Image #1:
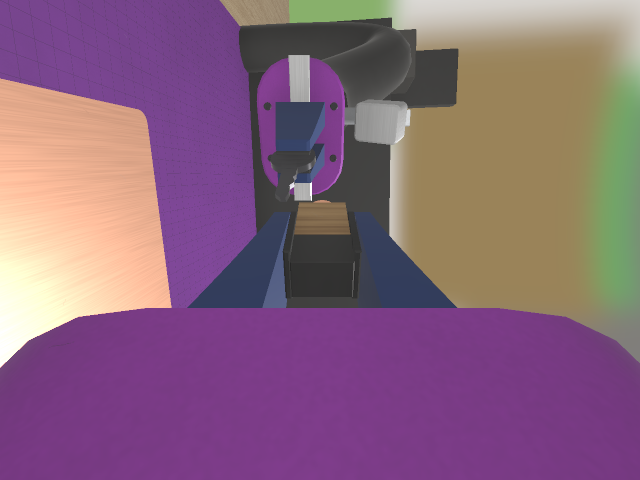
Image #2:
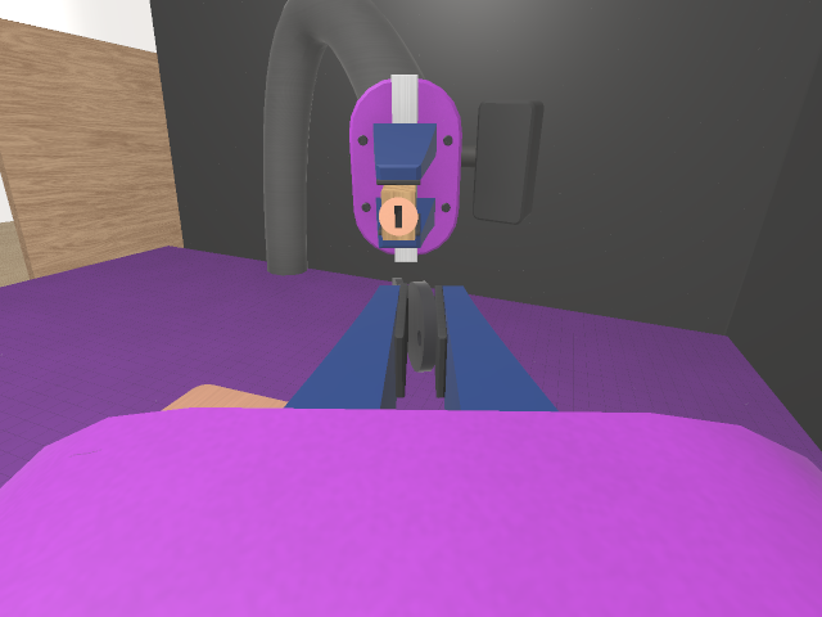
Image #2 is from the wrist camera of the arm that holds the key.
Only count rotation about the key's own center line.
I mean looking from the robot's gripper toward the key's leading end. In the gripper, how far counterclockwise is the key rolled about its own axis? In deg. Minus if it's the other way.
-3

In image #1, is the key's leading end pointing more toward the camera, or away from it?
Toward
